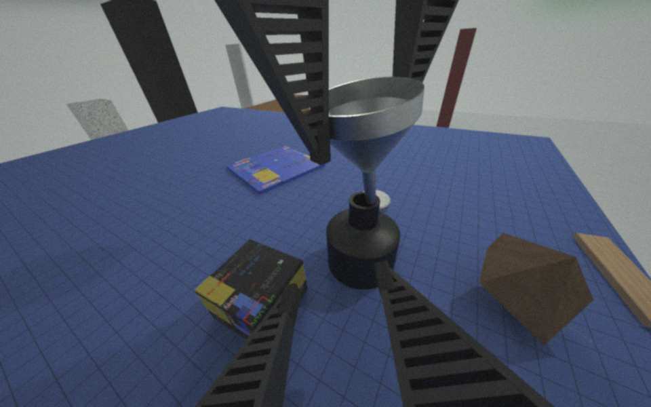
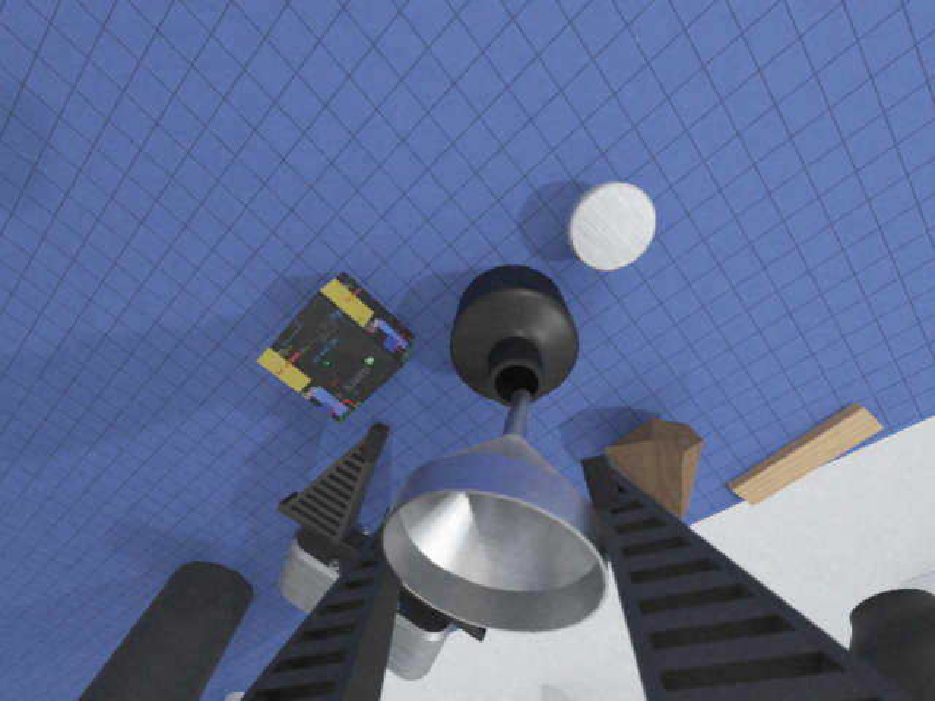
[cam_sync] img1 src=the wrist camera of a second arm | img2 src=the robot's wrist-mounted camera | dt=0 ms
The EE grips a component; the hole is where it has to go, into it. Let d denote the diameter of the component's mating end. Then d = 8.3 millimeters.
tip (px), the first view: (370, 200)
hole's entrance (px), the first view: (364, 199)
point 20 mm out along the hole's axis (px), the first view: (366, 173)
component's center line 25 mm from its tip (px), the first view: (368, 169)
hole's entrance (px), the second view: (516, 384)
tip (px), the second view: (522, 396)
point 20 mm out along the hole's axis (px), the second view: (519, 417)
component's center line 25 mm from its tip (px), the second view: (513, 443)
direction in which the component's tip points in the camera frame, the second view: [0.21, -0.50, 0.84]
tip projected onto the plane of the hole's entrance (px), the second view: (522, 394)
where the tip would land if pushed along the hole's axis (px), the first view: (370, 202)
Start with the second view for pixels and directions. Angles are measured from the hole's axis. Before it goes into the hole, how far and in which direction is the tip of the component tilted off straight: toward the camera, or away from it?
1.7° toward the camera
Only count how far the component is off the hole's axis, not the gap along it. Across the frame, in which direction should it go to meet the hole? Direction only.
left
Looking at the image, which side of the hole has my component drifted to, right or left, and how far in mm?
Right, 2 mm
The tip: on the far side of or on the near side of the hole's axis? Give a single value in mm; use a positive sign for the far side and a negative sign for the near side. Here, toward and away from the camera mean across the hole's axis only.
5
